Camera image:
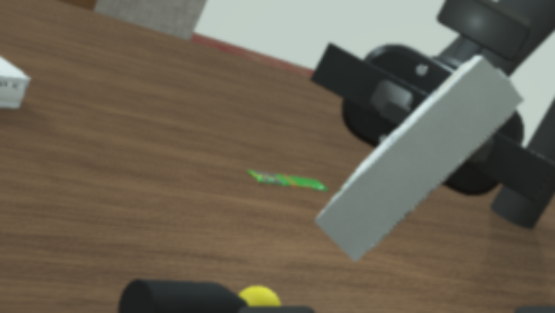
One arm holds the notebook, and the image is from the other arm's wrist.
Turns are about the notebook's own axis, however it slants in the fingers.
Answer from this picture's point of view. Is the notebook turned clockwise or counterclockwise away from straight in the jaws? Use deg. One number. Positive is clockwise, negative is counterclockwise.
17.3

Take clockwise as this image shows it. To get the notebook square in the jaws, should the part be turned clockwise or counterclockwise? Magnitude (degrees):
17.3 degrees counterclockwise

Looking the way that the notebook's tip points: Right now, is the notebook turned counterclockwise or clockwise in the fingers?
counterclockwise

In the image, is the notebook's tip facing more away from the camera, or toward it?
toward

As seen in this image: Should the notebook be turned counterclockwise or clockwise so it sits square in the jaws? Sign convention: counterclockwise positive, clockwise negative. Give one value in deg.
17.3
